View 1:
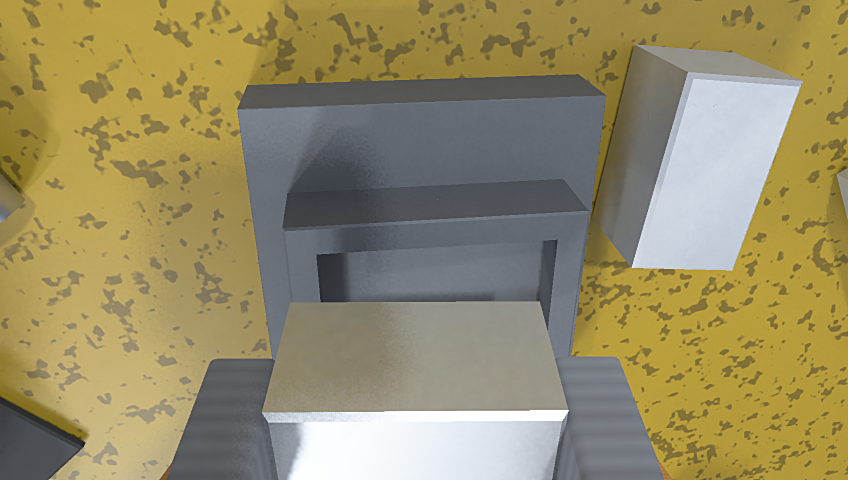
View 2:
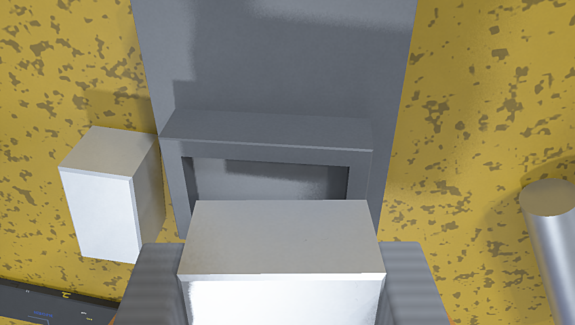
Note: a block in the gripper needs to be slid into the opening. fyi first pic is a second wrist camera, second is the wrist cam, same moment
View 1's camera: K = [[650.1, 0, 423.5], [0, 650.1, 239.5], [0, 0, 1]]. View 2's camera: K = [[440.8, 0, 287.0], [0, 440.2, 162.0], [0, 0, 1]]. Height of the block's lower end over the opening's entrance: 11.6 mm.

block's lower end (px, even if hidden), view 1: x=415, y=351
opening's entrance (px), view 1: x=438, y=307
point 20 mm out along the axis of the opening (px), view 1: x=457, y=382
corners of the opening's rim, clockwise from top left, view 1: x=316, y=254, x=557, y=239, x=545, y=353, x=326, y=371
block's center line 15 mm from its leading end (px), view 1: x=415, y=423
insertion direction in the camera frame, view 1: [-0.12, -0.47, 0.87]
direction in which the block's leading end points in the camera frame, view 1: [-0.01, -0.54, 0.84]
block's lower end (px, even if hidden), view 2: x=281, y=233
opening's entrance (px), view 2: x=265, y=199
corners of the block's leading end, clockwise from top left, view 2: x=200, y=201, x=361, y=200, x=354, y=263, x=209, y=264
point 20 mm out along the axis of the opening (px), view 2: x=253, y=259
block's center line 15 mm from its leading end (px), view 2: x=281, y=282
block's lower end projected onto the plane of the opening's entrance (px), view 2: x=286, y=201
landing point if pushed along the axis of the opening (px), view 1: x=408, y=310

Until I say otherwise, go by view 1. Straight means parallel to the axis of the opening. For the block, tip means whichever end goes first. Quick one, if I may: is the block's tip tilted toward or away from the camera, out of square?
Toward

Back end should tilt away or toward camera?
toward

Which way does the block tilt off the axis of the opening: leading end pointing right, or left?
right

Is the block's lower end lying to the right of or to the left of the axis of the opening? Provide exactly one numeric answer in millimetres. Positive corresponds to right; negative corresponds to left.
-5.4

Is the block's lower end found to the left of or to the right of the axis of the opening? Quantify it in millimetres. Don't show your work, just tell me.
5.4 mm left

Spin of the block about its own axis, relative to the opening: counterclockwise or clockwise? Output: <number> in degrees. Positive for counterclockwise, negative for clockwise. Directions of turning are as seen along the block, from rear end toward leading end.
0

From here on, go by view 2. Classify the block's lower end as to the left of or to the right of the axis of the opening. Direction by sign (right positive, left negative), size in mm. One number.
5.4

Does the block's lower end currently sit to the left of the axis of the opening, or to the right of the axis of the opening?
right
